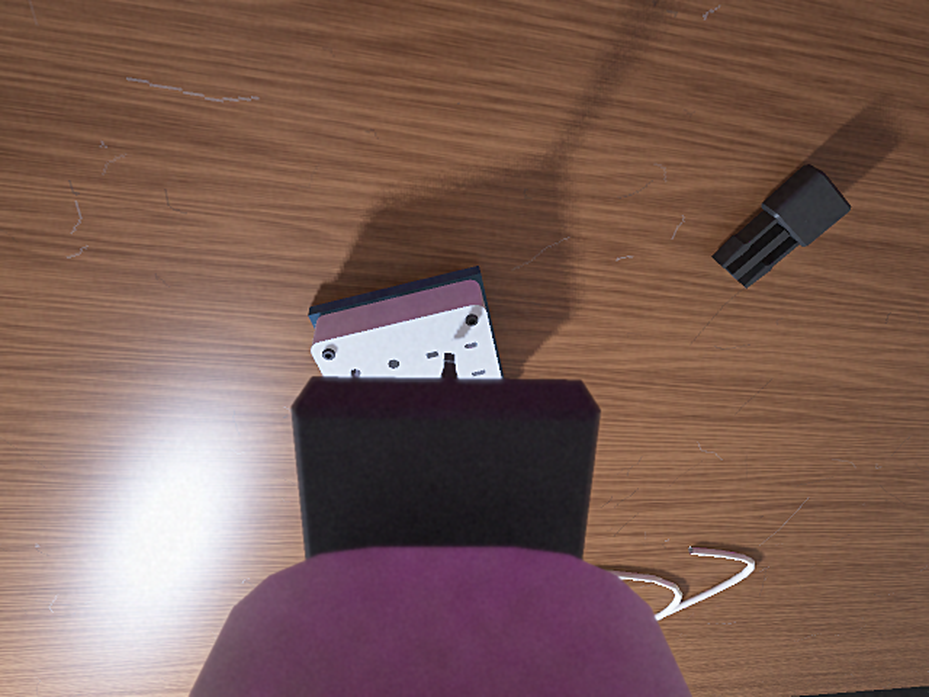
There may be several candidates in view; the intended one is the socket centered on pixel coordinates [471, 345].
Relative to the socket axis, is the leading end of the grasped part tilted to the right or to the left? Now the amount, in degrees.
2 degrees right
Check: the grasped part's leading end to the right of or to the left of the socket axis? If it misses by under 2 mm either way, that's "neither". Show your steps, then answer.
Leading end at x=449, y=354, socket at x=471, y=345
Gap along the axis ≈ 2.7 mm
Pushed straight in, it lands at x=448, y=349
Its miss has a component of 23.0 px to the left
Scale that way ≈ 2.83 px/mm
Offset = 23.0 / 2.83 = 8.1 mm
So: Left
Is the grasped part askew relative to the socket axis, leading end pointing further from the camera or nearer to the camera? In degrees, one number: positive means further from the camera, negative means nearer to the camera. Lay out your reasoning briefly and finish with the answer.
Leading end at x=449, y=354
20 mm back along its center line: x=449, y=376
If it were straight, that would be at x=455, y=394
The difference has a component of 16.0 px nearer to the camera
At about 2.33 px/mm, that's 16.0 / 2.33 = 6.9 mm
Its rear end leans asin(6.9 / 20) = 20° that way, so its leading end points further from the camera
So: +20
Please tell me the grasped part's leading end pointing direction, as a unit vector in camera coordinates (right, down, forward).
[-0.03, -0.32, 0.95]
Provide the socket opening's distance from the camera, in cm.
17.9 cm
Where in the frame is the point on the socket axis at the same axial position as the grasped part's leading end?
x=472, y=350
